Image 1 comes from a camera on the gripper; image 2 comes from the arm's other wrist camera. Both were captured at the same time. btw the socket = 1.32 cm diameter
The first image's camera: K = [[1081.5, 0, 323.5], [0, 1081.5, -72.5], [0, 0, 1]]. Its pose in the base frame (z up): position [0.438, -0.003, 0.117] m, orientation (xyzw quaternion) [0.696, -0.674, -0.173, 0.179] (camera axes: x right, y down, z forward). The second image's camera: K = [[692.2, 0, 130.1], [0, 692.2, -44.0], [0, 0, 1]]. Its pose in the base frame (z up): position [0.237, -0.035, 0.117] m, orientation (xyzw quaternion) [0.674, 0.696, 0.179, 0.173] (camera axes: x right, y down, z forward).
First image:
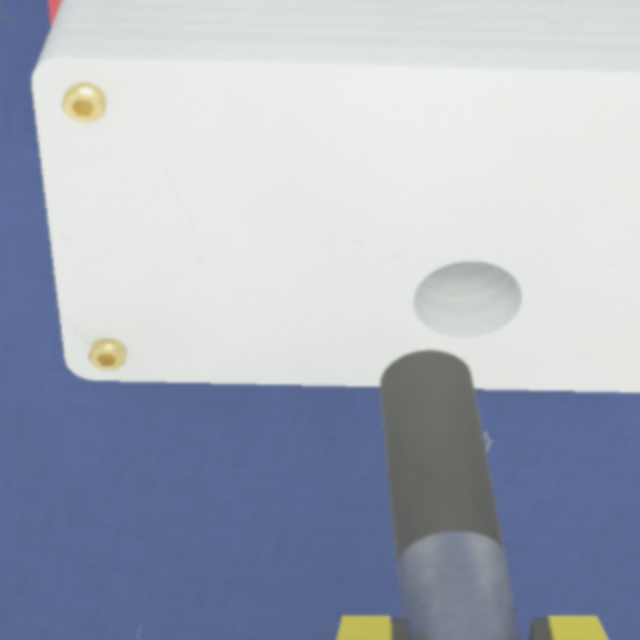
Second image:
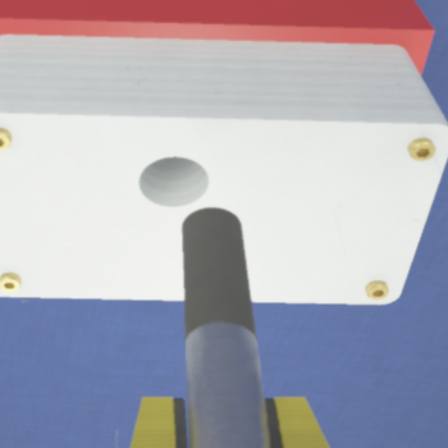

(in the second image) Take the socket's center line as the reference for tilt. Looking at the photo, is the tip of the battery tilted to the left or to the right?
To the right.
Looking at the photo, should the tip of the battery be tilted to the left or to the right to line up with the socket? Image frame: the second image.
To the left.
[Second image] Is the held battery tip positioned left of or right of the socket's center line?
Right
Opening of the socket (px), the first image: (467, 300)
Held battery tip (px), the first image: (425, 378)
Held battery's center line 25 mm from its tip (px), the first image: (457, 607)
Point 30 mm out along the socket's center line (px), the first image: (503, 544)
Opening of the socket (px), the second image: (173, 182)
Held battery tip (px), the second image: (211, 226)
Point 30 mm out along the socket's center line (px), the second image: (184, 337)
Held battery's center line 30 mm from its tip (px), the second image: (226, 409)
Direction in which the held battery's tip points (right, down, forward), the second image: [0.04, -0.48, 0.88]
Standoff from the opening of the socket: 10.6 mm
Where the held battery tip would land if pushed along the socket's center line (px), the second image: (205, 179)
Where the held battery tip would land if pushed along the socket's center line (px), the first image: (418, 304)
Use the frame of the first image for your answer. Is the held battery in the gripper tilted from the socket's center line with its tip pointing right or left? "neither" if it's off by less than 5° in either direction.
neither
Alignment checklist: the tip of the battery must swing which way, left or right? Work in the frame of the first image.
right
